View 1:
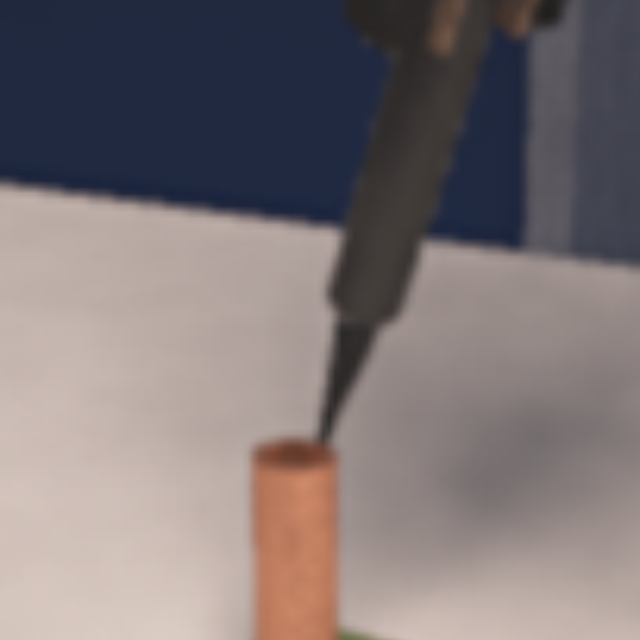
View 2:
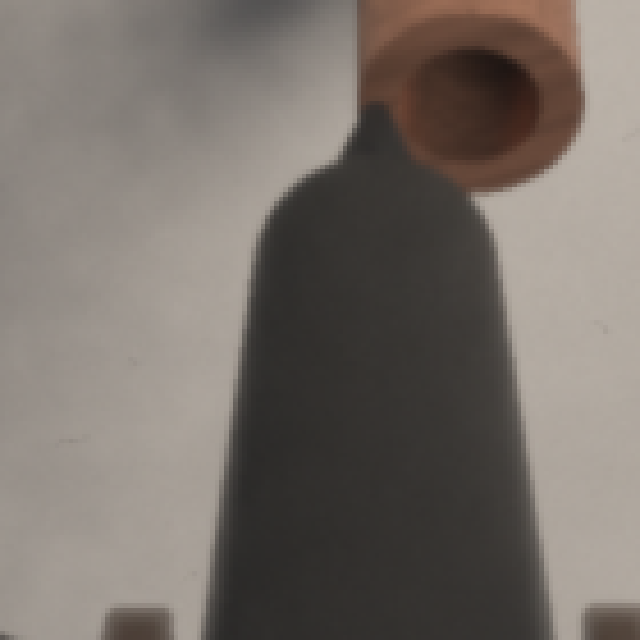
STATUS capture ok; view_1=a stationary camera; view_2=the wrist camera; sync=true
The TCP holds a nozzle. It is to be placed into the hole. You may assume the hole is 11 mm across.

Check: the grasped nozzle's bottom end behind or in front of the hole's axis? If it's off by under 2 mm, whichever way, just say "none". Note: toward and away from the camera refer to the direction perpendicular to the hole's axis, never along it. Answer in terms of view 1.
behind
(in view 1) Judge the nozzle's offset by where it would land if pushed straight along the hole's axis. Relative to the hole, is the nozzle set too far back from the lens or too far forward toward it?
Too far back from the lens, 4.7 mm.
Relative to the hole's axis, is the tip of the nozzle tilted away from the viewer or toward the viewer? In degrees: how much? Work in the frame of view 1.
18° away
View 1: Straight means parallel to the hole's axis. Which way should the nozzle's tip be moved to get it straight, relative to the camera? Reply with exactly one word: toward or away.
toward
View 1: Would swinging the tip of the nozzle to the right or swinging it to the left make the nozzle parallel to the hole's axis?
right
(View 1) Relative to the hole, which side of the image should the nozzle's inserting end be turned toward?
Right
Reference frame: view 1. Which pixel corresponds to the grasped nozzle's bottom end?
(321, 443)
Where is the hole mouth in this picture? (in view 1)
(294, 454)
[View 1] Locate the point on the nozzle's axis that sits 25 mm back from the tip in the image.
(350, 349)
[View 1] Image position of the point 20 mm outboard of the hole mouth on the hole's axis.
(293, 362)
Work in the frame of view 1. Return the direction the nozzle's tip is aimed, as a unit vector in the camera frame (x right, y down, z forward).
[-0.32, 0.69, 0.65]
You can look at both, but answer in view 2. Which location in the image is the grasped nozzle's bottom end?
(375, 113)
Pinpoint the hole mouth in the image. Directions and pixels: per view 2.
(470, 106)
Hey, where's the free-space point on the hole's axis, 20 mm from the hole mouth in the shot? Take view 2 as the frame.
(477, 277)
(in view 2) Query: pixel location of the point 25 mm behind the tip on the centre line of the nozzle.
(375, 212)
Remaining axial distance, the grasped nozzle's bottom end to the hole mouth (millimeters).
0.5 mm
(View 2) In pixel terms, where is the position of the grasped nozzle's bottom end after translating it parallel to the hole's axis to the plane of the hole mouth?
(375, 109)
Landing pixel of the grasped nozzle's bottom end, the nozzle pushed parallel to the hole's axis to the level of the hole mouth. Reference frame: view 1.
(321, 445)
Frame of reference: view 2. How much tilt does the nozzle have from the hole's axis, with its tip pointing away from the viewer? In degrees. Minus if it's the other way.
22
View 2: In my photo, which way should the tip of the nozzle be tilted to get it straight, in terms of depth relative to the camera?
Toward the camera
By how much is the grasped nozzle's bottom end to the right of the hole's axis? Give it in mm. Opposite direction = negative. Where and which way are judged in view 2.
-7.3
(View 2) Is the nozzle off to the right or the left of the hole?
It's off to the left.
